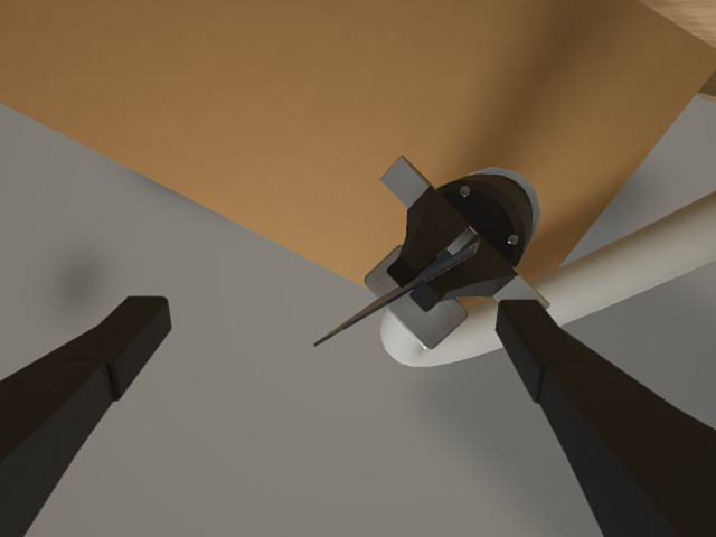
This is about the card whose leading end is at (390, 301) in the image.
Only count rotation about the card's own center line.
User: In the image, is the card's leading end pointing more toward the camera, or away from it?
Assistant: toward
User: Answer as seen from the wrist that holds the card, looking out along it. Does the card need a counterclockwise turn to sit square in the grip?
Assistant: no
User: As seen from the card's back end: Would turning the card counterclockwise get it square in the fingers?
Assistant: no
